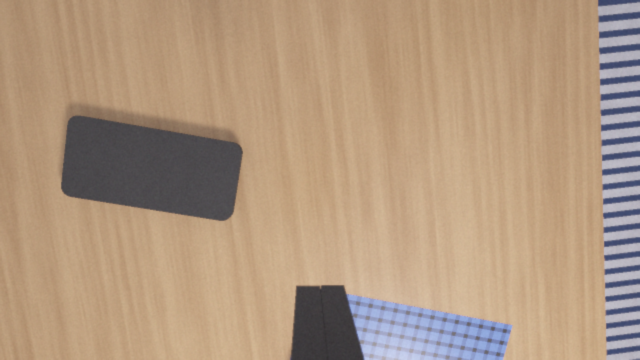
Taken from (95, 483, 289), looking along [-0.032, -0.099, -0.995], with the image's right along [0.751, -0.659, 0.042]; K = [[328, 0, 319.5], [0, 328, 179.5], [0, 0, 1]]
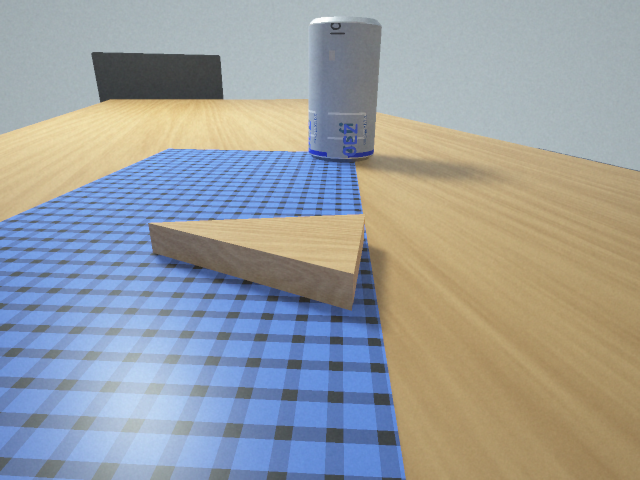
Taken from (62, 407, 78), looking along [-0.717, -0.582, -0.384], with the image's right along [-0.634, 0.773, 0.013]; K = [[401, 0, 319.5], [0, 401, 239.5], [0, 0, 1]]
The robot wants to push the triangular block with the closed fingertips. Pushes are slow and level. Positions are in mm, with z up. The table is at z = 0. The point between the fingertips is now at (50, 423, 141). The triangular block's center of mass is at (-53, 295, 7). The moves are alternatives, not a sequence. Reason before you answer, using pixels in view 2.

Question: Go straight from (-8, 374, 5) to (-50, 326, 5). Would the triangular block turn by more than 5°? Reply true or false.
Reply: Center of mass: (286, 248)
Path: (394, 402) to (340, 278)
Looking along the push, its line passes 19 mm right of the center of mass.
Pushing on the right turns it counterclockwise.
Answer: true

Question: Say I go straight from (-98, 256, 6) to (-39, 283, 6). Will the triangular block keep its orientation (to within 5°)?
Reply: Center of mass: (286, 248)
Path: (292, 208) to (242, 253)
Looking along the push, its line passes 17 mm right of the center of mass.
Pushing on the right turns it counterclockwise.
Answer: No

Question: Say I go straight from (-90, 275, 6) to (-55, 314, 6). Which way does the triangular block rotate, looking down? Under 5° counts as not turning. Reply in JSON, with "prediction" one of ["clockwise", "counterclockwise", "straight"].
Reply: Center of mass: (286, 248)
Path: (308, 220) to (324, 263)
Looking along the push, its line passes 15 mm left of the center of mass.
Pushing on the left turns it clockwise.
Answer: {"prediction": "clockwise"}

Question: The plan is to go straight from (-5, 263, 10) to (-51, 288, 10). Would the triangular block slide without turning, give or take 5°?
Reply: Center of mass: (286, 248)
Path: (143, 258) to (270, 240)
Looking along the push, its line passes 5 mm left of the center of mass.
Pushing on the left turns it clockwise.
Answer: No.

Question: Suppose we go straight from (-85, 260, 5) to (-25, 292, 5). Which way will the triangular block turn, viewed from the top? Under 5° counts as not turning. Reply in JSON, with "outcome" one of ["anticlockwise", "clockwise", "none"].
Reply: Center of mass: (286, 248)
Path: (282, 217) to (231, 273)
Looking along the push, its line passes 15 mm right of the center of mass.
Pushing on the right turns it counterclockwise.
Answer: {"outcome": "anticlockwise"}
